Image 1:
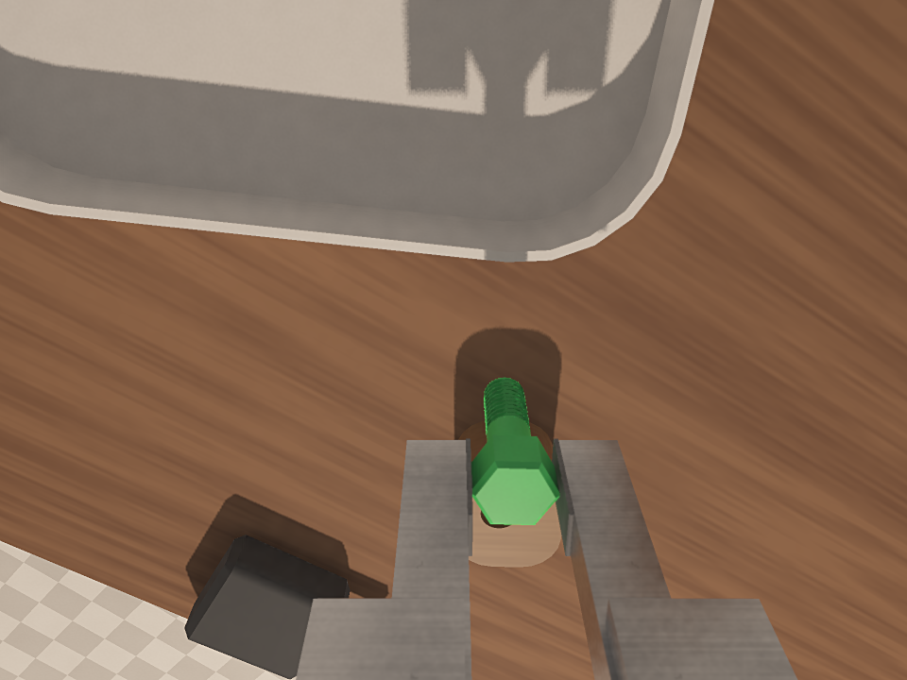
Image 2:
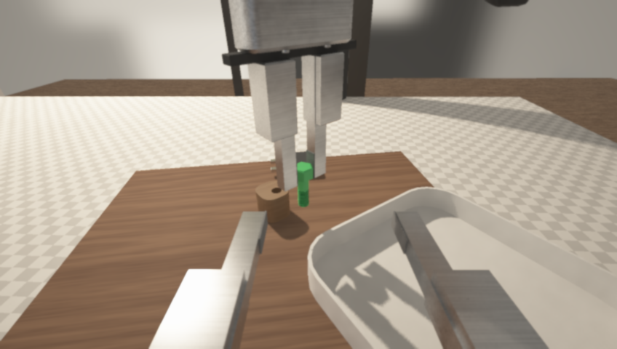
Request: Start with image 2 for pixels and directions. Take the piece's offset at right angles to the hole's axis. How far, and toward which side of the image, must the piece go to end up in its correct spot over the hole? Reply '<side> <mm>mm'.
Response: left 25mm
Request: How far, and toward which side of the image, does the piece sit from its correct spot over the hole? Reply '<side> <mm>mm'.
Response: right 25mm
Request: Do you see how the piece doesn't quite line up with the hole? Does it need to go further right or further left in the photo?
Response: It needs to go further left.
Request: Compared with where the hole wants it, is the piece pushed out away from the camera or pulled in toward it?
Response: Pulled in
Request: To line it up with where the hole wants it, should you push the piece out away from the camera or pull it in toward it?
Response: Push out
